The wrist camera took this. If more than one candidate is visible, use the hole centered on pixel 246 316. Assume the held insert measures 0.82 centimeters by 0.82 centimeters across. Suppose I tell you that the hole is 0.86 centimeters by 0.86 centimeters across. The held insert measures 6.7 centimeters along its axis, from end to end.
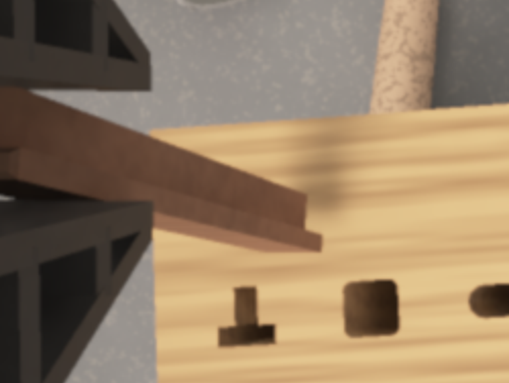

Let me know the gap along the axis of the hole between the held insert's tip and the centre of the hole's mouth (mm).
5.1 mm
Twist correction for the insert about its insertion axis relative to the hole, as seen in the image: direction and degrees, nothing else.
counterclockwise 4°
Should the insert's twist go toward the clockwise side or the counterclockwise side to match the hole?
counterclockwise
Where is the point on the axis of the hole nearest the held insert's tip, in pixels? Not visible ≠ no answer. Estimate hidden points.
[229, 318]
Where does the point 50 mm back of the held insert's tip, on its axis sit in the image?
[93, 164]
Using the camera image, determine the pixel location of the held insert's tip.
[296, 223]
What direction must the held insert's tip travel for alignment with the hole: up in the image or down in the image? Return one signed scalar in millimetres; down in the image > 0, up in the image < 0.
12.9
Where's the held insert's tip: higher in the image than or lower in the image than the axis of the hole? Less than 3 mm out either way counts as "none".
higher
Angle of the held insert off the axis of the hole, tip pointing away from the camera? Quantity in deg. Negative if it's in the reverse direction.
1
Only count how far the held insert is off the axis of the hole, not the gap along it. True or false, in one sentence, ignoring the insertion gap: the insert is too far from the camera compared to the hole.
False, it is not too far from the camera.
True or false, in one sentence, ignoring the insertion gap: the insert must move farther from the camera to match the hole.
True, it must move farther from the camera.
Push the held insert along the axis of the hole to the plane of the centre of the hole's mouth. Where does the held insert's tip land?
[310, 224]
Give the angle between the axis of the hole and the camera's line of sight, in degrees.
25°
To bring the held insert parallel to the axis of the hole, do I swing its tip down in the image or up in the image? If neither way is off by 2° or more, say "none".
up
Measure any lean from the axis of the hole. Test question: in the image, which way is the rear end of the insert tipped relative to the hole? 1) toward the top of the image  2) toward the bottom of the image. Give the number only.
1
